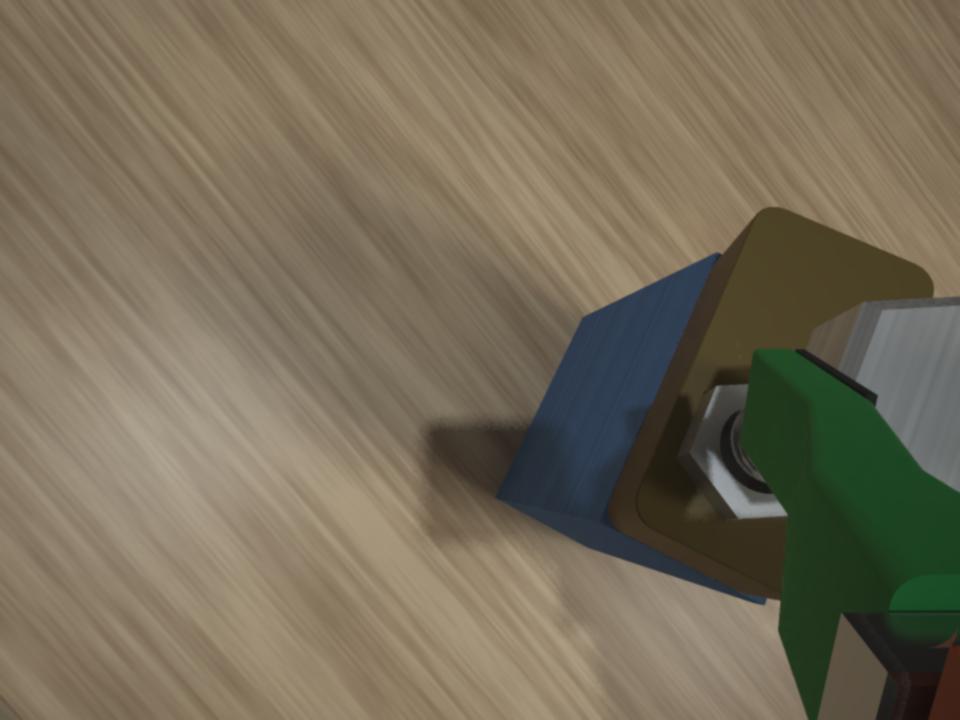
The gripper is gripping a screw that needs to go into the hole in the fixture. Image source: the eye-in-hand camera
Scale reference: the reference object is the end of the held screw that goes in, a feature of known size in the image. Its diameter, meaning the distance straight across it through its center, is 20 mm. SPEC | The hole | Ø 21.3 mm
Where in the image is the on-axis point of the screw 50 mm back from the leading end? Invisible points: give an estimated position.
(917, 408)

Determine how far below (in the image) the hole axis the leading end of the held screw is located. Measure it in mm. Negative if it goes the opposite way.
-0.8

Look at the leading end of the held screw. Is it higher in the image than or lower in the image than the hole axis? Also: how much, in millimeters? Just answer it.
Higher, 0.8 mm

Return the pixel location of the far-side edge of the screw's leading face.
(807, 429)

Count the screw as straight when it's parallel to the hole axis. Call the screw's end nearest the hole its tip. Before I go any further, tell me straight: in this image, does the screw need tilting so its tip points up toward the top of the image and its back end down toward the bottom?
No

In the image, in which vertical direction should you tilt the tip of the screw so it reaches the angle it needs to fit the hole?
Down

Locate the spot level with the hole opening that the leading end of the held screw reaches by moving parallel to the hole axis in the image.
(764, 444)

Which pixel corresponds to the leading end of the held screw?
(771, 442)

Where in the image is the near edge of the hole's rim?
(723, 462)

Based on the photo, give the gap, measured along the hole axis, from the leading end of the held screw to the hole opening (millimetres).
3.7 mm

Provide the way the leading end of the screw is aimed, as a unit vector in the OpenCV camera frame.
[0.00, 0.22, 0.97]

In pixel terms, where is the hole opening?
(765, 448)

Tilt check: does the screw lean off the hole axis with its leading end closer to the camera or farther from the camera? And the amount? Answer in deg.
Farther, 1.0°

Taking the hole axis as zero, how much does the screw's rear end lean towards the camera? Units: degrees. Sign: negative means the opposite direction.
1.0
